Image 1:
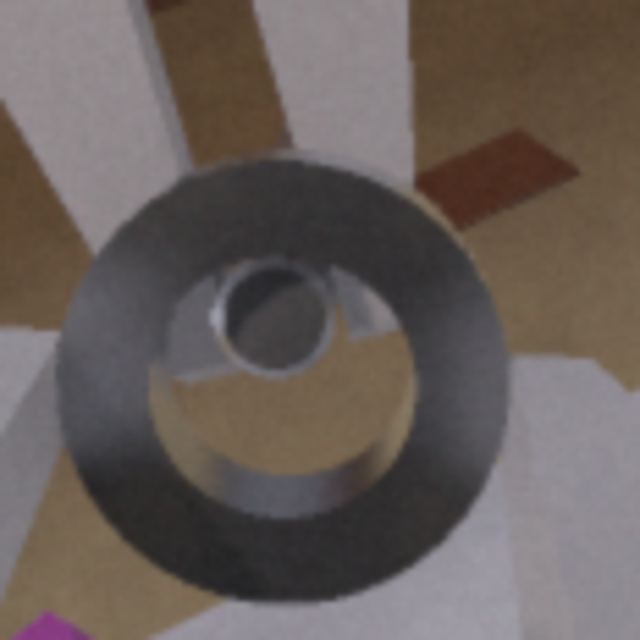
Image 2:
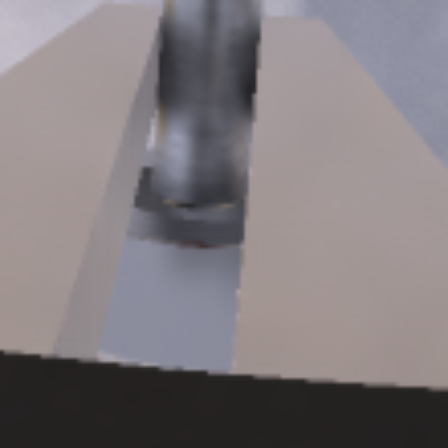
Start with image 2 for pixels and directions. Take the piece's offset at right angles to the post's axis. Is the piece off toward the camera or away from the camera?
away from the camera
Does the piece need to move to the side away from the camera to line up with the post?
No
